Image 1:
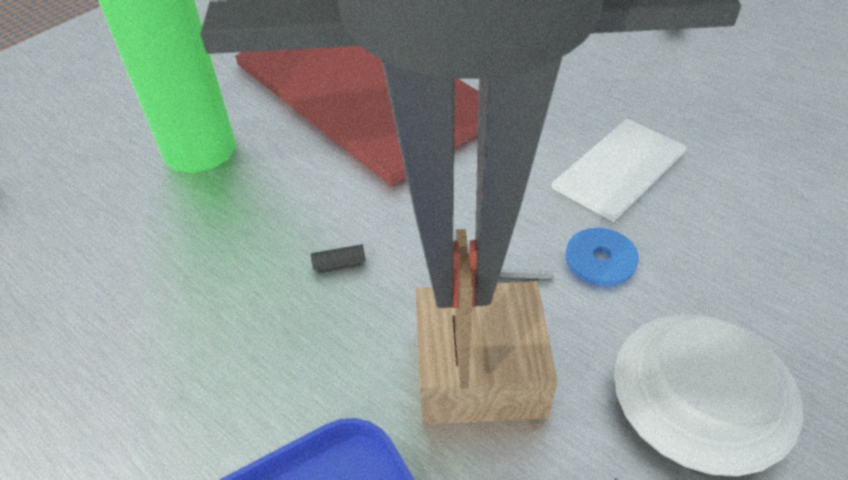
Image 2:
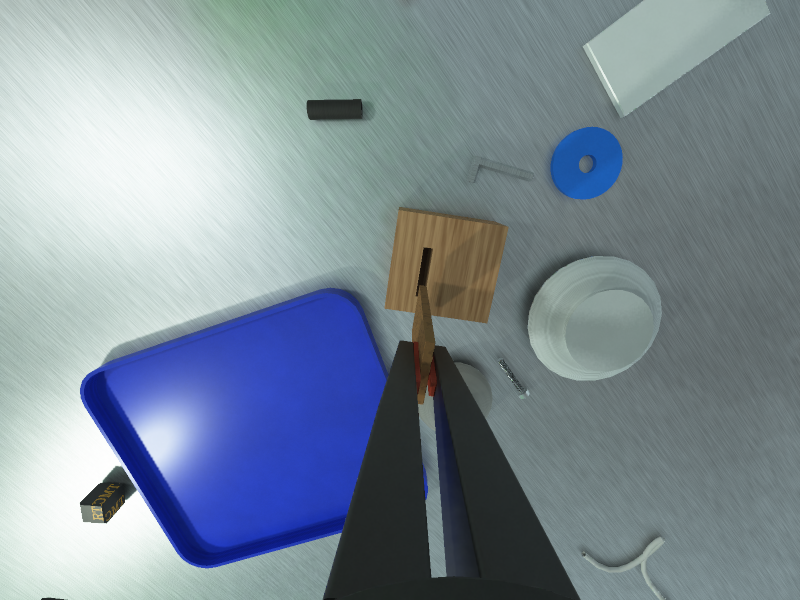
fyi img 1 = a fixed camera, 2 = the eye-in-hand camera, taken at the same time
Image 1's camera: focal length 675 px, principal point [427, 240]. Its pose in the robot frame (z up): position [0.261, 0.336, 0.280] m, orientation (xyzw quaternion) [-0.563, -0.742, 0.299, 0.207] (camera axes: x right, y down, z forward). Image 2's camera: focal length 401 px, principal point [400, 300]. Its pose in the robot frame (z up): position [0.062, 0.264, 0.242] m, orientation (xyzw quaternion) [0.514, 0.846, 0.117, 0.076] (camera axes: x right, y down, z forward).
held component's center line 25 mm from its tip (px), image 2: [420, 327]
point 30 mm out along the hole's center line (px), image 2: [427, 286]
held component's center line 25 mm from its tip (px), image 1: [462, 327]
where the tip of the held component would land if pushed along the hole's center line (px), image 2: [418, 303]
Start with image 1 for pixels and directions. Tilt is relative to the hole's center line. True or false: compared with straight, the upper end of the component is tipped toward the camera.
True
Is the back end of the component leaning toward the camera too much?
Yes
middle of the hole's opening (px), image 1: [459, 339]
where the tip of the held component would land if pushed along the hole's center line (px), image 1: [461, 373]
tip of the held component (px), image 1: [461, 360]
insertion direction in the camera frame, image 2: [0.01, -0.28, 0.96]
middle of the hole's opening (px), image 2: [424, 272]
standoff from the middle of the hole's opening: 10.1 mm
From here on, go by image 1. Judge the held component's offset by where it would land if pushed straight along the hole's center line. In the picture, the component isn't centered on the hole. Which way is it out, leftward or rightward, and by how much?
Rightward, 1.1 mm
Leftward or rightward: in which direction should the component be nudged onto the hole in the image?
Leftward
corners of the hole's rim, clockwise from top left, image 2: [423, 247], [433, 248], [424, 297], [415, 296]
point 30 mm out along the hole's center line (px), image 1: [459, 297]
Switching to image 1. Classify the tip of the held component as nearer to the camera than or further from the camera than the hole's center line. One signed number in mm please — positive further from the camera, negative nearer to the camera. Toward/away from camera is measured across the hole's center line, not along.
-17.1
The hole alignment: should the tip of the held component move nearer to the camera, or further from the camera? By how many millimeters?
17.1 mm further
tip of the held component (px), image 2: [419, 308]
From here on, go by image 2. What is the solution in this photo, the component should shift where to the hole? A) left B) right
B
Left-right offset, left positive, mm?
2.9 mm
